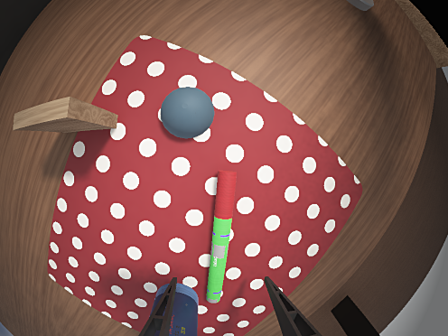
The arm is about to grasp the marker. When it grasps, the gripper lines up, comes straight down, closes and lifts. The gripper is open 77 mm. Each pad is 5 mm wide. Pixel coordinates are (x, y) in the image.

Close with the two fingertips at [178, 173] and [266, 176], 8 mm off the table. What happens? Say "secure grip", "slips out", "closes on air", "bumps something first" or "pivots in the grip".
secure grip
